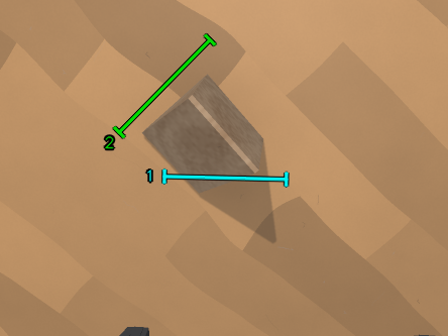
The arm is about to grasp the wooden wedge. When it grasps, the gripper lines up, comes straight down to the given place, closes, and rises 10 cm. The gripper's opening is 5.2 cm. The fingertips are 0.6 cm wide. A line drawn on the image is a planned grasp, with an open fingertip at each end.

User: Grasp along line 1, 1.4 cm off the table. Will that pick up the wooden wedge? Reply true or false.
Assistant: false
